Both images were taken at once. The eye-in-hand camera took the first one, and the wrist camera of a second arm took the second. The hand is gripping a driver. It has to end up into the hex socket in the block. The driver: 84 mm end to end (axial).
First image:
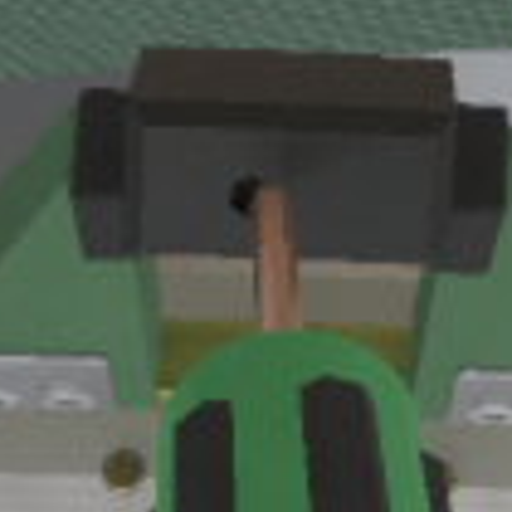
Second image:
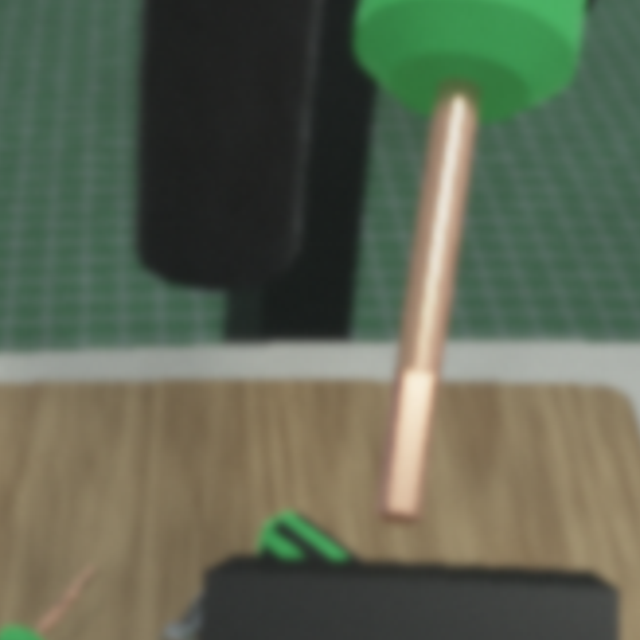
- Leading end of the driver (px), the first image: (270, 202)
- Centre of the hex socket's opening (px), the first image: (250, 197)
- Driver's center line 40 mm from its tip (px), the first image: (292, 480)
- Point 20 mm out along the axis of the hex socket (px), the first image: (238, 298)
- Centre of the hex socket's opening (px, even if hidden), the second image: (369, 579)
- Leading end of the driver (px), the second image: (398, 519)
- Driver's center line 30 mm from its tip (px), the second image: (453, 125)
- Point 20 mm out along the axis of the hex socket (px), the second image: (387, 302)
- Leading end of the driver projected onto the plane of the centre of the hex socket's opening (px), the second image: (394, 586)
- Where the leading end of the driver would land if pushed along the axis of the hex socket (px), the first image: (272, 181)
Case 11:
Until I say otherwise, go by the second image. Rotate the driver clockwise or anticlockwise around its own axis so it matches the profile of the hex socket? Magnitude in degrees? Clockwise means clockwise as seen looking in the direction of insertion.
Can't tell exactly from this view: somewhere between 7 degrees anticlockwise and 37 degrees anticlockwise. A closer look or another angle would help.
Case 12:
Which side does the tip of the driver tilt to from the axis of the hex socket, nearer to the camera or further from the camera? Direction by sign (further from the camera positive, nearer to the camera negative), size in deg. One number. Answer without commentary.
+4
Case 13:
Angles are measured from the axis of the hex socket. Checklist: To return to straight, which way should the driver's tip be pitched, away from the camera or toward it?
The tip should be pitched 4° toward the camera.
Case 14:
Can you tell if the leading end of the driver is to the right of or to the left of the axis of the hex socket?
Right
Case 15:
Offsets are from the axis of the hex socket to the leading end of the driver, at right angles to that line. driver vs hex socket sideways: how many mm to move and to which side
1.7 mm, left
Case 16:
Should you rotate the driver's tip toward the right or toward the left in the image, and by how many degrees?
Toward the right, 4°
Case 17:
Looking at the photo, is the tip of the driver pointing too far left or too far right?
It's pointing too far left.
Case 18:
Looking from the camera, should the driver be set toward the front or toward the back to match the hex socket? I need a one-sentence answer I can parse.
It should be set toward the front.
